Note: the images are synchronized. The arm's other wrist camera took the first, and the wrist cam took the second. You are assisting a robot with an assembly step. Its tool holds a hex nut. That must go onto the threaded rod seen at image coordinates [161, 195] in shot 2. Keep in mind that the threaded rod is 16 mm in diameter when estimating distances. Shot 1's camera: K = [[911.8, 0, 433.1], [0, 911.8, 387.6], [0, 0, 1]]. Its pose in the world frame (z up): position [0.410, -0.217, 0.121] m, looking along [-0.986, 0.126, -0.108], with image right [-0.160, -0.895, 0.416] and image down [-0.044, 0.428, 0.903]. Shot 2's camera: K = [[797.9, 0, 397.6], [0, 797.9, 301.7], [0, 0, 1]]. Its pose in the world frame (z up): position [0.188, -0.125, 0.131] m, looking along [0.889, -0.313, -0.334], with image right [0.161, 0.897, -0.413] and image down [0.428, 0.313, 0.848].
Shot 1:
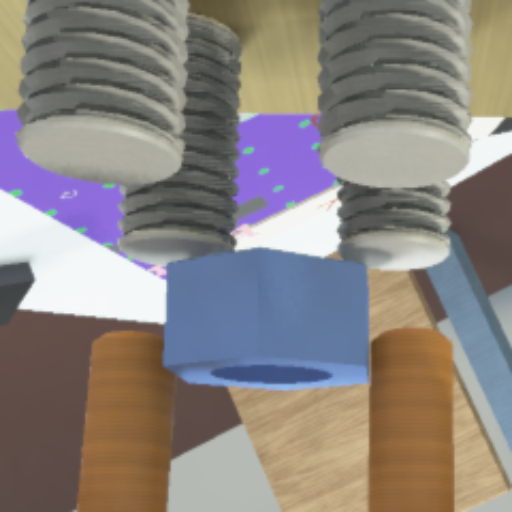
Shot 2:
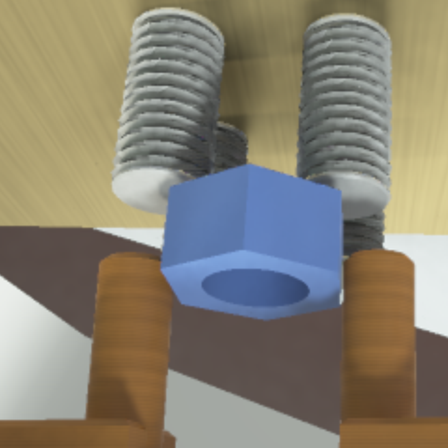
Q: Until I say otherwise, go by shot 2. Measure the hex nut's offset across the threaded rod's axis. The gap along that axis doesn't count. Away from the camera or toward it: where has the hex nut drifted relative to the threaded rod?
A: Toward it

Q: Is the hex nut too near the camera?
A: Yes

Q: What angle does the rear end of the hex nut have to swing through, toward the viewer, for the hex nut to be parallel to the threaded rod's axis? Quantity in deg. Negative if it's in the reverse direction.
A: 0

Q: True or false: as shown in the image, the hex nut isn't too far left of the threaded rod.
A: True

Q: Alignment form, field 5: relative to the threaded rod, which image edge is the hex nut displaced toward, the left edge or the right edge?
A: Right edge
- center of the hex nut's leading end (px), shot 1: (274, 277)
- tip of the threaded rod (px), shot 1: (393, 255)
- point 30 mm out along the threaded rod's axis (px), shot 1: (393, 475)
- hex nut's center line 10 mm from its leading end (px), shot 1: (273, 348)
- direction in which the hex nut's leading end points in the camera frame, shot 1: [-0.01, -0.99, 0.14]
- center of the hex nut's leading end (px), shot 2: (261, 209)
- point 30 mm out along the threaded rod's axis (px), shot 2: (140, 375)
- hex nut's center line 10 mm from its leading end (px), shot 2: (257, 267)
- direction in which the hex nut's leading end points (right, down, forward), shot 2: [0.00, -0.94, 0.35]
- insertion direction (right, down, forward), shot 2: [0.00, -0.94, 0.35]
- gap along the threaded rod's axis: 2.8 mm
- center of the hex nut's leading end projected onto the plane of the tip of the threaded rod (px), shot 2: (262, 193)
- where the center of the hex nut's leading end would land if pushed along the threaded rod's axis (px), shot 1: (274, 257)
